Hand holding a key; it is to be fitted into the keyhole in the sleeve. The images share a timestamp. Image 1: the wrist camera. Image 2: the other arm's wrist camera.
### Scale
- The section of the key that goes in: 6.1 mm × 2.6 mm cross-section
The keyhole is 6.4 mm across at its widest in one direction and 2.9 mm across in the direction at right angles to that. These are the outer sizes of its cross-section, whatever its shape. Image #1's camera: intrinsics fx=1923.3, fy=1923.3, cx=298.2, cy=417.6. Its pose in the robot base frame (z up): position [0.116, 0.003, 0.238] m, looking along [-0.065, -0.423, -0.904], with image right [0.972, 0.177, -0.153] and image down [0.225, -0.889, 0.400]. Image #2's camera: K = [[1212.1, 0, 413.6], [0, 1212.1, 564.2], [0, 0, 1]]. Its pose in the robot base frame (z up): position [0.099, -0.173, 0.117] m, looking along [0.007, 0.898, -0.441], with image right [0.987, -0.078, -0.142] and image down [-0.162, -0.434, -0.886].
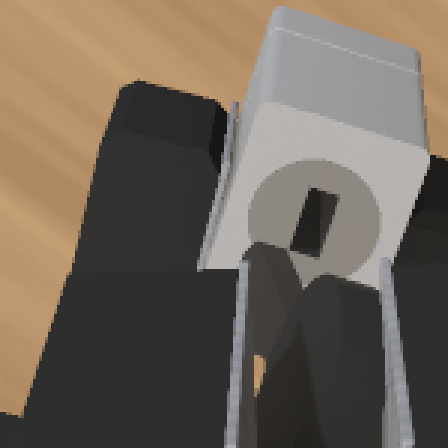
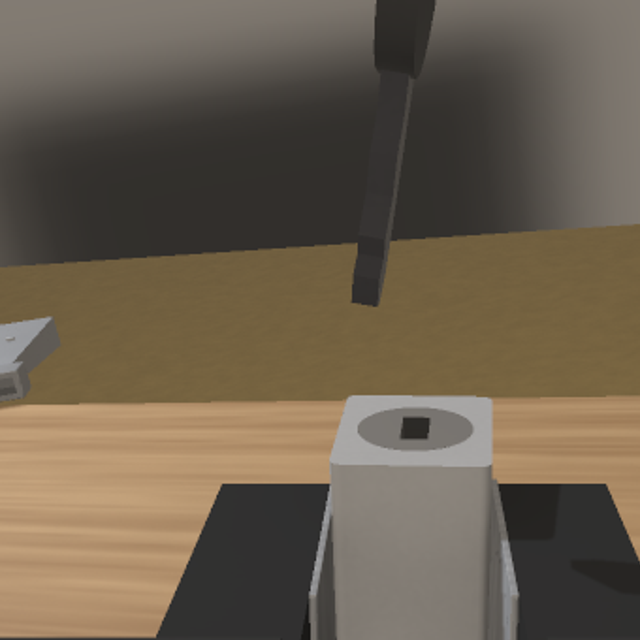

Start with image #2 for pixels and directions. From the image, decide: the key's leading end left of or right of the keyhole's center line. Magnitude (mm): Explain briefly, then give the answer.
Tip at (365, 303), keyhole at (415, 428)
Gap along the axis ≈ 13.2 mm
Pushed straight in, it lands at (368, 428)
Its miss has a component of 47.0 px left
Scale that way ≈ 9.62 px/mm
Offset = 47.0 / 9.62 = 4.9 mm
Answer: Left, 4.9 mm
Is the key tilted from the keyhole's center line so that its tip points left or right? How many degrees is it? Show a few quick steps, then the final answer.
Tip at (365, 303)
20 mm back along its center line: (395, 88)
If it were straight, that would be at (360, 87)
The difference has a component of 35.2 px right
At about 10.89 px/mm, that's 35.2 / 10.89 = 3.2 mm
Its rear end leans asin(3.2 / 20) = 9° that way, so its tip points left
Answer: Left, 9°
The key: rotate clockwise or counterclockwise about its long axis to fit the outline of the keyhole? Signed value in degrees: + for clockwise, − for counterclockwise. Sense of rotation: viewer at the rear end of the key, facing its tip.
-2
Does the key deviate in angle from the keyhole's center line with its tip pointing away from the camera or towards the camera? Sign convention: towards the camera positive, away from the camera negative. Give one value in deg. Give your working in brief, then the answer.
If it were straight, the key would be seen about 74° from end-on
It's seen about 79° from end-on
Its rear end leans 79 - 74 = 5° away from the camera, so its tip points towards the camera
Answer: 5
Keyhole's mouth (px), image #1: (314, 223)
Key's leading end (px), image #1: (254, 266)
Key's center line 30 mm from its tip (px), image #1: (311, 411)
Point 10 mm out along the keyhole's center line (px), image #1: (311, 266)
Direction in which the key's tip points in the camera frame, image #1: [-0.15, -0.41, 0.90]
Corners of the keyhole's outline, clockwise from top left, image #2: (403, 417), (430, 417), (427, 440), (399, 439)
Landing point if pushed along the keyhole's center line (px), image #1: (261, 208)
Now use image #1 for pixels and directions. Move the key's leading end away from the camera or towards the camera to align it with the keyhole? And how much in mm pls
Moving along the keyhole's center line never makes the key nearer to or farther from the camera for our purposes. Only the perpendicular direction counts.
Away, 0.9 mm
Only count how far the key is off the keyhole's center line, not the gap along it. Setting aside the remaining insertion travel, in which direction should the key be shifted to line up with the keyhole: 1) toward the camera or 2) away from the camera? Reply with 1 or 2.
2
